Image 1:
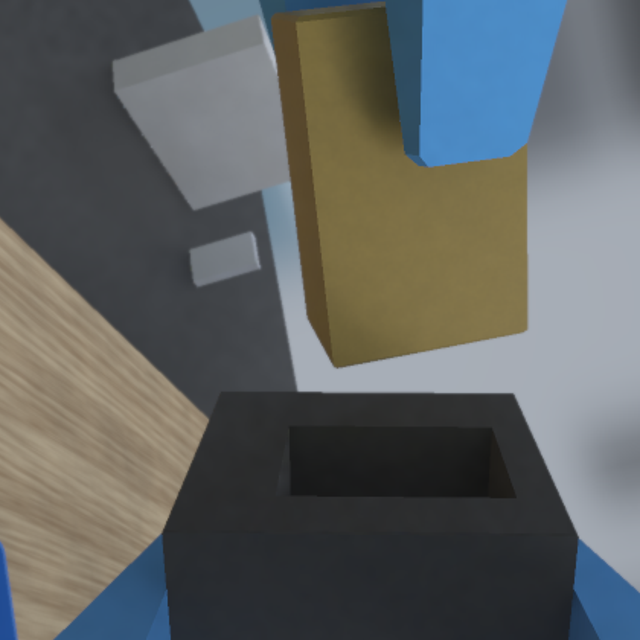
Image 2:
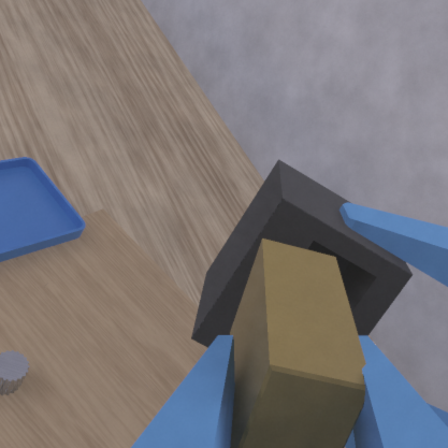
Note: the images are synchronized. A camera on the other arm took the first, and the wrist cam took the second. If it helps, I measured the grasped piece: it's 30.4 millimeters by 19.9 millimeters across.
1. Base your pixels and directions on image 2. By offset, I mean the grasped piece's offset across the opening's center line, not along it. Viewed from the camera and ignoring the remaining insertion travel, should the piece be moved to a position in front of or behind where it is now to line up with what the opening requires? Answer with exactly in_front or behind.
behind
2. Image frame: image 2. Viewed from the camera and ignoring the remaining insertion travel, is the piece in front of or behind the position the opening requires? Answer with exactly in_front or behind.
in_front
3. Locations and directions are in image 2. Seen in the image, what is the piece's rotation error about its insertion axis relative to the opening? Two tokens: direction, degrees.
anticlockwise 15
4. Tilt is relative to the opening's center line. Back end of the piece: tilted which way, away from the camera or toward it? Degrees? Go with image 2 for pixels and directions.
Away from the camera, 7°
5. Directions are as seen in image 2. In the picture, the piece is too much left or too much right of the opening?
Too much left
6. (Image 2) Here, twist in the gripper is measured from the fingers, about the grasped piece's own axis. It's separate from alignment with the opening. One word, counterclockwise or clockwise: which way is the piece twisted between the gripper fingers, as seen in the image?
clockwise
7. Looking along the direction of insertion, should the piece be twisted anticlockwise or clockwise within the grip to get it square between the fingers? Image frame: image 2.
anticlockwise
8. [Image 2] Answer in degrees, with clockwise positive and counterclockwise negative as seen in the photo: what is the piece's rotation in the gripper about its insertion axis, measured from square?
+18°
